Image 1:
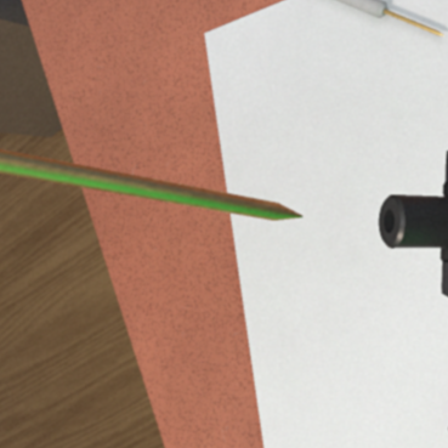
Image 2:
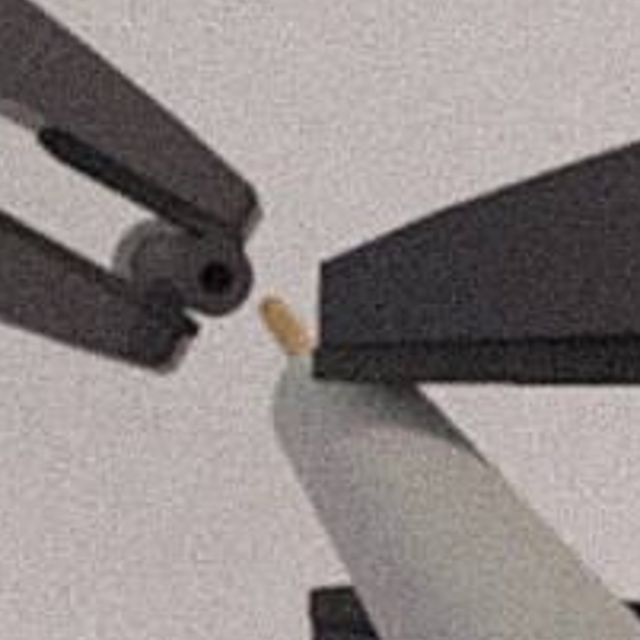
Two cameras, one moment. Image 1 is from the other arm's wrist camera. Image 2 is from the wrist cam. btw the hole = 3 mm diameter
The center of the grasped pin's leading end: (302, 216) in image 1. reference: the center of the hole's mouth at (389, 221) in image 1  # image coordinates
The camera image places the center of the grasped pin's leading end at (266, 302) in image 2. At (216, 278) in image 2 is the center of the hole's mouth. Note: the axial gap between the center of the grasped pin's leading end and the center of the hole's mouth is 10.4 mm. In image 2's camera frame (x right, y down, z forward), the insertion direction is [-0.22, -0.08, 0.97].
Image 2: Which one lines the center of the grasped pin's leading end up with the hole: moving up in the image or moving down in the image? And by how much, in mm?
up, 1.5 mm
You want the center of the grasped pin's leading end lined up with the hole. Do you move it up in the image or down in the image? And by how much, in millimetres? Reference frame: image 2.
up, 1.5 mm
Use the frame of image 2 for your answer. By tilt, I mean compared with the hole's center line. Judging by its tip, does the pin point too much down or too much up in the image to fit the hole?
up
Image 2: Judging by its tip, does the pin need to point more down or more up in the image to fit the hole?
down
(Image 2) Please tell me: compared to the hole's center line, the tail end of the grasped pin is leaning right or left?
left
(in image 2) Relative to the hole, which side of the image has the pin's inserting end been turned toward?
Right
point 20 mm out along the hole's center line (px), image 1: (225, 218)
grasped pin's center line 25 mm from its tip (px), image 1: (70, 174)
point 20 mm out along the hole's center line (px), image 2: (272, 290)
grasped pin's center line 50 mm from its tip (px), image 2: (382, 465)
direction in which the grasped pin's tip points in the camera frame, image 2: [-0.11, -0.20, 0.97]
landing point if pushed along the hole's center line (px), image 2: (238, 295)
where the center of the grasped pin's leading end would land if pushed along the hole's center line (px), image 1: (380, 217)
